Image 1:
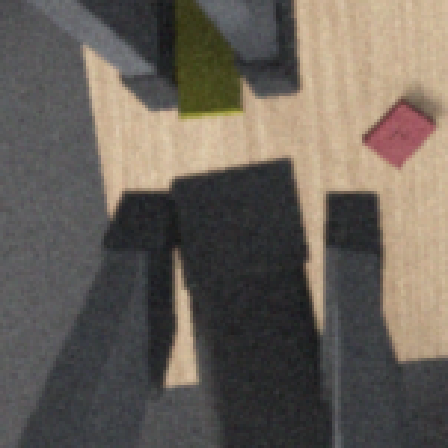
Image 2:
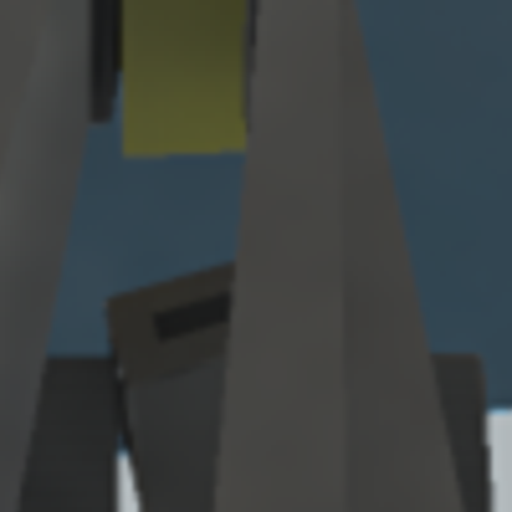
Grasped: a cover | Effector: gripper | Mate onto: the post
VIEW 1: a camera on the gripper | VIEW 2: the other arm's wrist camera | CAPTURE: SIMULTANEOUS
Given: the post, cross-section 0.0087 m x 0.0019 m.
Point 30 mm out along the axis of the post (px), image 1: (219, 348)
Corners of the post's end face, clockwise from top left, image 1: (178, 116), (242, 109), (244, 114), (180, 120)
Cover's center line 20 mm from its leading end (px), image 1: (256, 334)

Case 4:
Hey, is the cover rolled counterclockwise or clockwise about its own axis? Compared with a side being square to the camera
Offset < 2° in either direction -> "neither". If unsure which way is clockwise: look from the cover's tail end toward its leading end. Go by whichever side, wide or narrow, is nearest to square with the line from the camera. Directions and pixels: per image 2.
Clockwise

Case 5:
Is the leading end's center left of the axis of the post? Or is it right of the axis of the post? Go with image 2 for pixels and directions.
Right

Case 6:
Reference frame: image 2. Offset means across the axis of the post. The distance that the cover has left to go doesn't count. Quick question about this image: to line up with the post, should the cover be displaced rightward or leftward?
It should be displaced leftward.
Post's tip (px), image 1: (211, 115)
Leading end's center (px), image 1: (229, 172)

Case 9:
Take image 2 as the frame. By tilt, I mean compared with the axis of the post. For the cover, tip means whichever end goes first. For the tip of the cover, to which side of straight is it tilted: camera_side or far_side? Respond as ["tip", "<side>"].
["tip", "camera_side"]

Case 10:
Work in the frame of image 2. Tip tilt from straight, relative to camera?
9° toward the camera.
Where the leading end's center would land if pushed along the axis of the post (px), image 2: (222, 184)
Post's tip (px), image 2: (183, 146)

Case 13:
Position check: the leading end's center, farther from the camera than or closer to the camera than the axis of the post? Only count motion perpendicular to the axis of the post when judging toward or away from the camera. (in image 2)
Closer

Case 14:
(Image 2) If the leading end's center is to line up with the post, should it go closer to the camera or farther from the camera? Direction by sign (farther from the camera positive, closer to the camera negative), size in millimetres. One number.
4.8
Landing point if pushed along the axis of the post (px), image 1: (226, 101)
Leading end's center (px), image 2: (221, 308)
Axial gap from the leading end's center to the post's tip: 9.5 mm

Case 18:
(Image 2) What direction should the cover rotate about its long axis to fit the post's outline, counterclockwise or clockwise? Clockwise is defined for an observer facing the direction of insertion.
Counterclockwise

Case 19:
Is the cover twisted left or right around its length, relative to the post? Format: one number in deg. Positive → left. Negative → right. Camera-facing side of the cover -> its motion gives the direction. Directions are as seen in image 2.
-11

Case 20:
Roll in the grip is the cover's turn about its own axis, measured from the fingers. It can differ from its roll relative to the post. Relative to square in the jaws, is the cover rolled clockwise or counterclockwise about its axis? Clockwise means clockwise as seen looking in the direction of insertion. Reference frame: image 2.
Clockwise

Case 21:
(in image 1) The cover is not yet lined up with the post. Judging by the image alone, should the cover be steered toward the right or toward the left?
Toward the left

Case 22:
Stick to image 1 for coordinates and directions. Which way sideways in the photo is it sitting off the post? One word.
right

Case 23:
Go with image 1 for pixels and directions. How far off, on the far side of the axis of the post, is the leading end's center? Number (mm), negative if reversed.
-5.2

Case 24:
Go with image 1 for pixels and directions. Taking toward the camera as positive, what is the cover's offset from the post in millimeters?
5.2 mm
